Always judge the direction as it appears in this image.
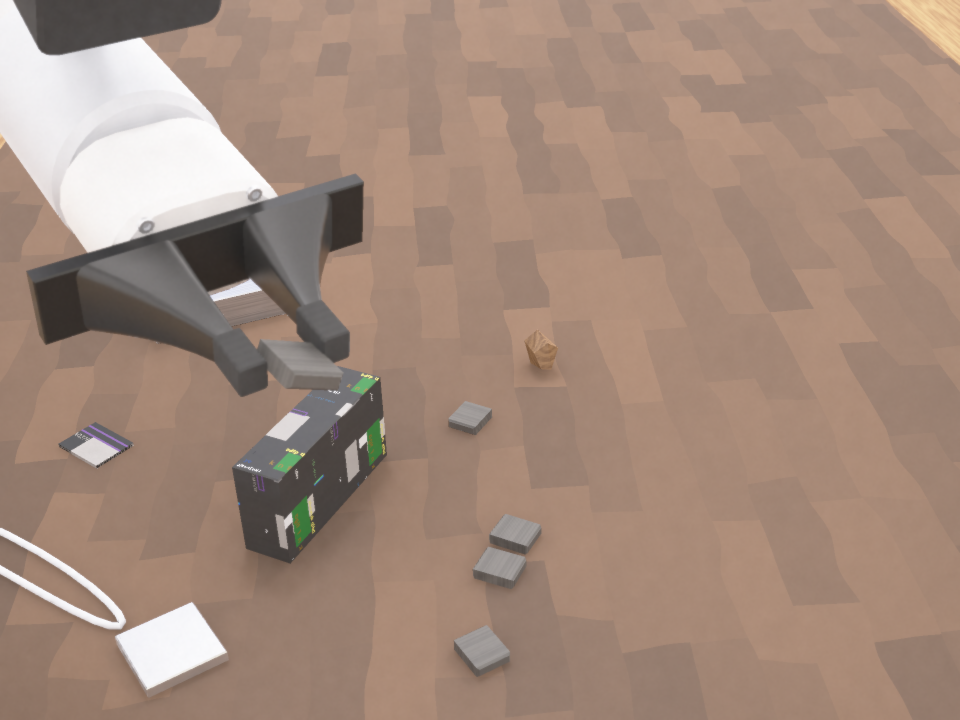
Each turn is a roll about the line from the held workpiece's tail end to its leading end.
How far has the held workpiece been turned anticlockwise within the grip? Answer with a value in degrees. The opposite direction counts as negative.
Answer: -25
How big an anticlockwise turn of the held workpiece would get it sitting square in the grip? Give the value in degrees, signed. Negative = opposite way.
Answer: +25
